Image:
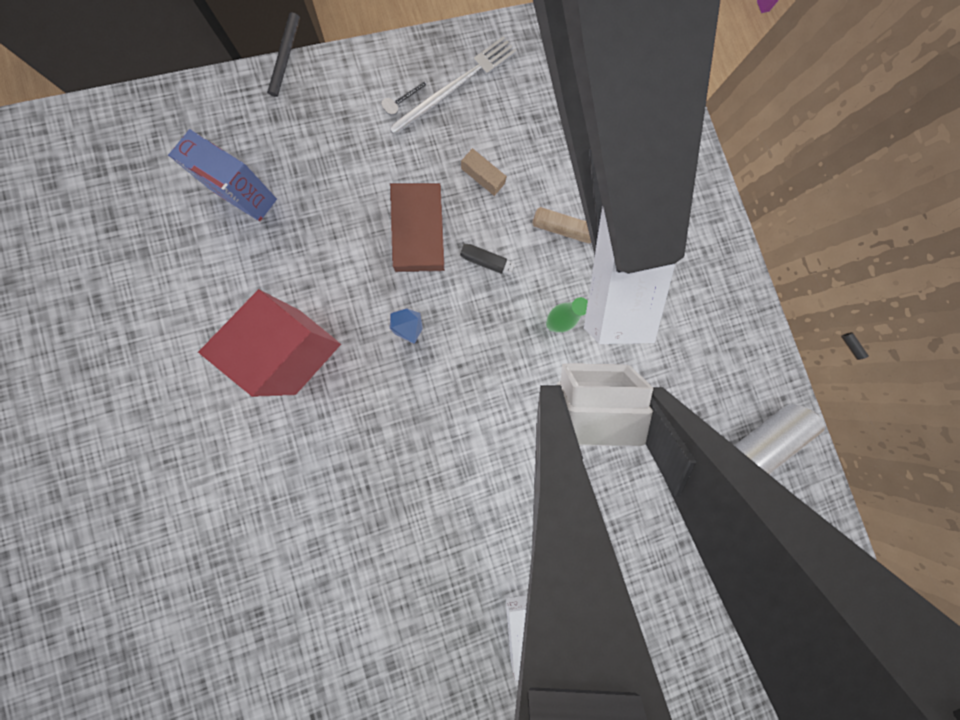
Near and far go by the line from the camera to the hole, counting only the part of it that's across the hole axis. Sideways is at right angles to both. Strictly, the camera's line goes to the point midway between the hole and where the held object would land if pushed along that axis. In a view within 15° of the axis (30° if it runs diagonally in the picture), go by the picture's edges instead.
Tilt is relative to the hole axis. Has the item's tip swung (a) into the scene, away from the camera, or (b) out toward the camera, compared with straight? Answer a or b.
a

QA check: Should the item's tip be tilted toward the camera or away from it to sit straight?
The tip should be tilted 5° toward the camera.

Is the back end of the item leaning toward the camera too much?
Yes

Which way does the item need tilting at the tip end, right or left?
Right

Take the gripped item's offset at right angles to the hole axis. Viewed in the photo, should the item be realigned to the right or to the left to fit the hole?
Left

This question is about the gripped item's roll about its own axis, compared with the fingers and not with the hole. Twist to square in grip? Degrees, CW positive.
+10°

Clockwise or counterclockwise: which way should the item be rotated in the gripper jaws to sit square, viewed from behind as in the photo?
Clockwise

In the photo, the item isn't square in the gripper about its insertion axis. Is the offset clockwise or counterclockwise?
Counterclockwise

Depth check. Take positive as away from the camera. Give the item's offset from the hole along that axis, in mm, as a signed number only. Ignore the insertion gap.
+4.8

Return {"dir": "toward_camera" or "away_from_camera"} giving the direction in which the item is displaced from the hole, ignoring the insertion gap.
{"dir": "away_from_camera"}

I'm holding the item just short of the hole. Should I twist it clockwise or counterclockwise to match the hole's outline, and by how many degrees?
Clockwise, 6 degrees.
